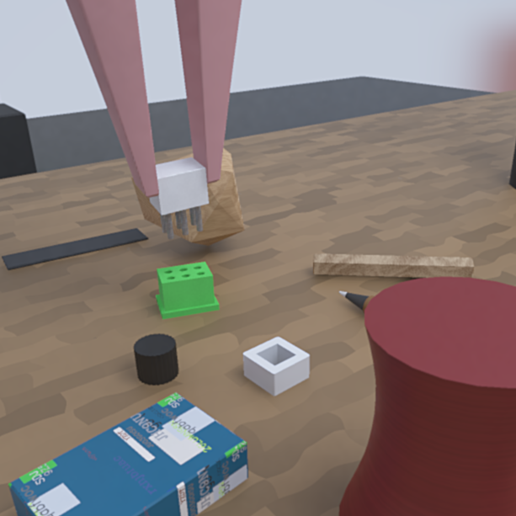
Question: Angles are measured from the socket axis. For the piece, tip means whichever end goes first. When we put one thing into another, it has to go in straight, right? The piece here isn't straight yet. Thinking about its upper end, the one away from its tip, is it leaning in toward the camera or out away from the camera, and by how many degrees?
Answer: In toward the camera, 7 degrees.

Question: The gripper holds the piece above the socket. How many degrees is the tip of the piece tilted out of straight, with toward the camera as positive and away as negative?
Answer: -7°

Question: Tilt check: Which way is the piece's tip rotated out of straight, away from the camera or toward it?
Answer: The tip is rotated 7° away from the camera.

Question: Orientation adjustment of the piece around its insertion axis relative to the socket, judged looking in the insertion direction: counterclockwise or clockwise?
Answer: clockwise

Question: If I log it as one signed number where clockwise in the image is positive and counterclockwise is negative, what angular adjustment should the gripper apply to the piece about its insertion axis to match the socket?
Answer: 10°

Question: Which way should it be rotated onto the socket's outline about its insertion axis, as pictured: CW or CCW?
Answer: CW

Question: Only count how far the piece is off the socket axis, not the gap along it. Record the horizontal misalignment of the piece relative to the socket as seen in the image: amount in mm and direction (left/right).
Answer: 1.1 mm right

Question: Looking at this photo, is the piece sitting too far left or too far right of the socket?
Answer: It's sitting too far right.

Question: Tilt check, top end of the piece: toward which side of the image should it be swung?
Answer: Right
